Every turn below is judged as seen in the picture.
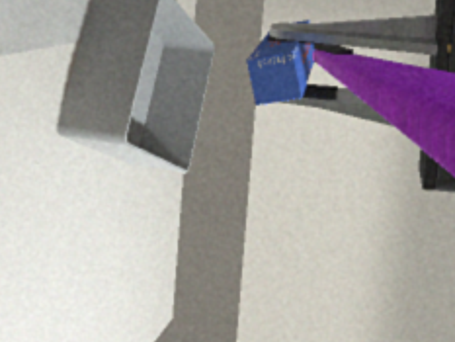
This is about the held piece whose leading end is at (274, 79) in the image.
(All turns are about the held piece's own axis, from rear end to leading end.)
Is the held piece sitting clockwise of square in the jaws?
No
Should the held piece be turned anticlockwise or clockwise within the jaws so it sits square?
Clockwise
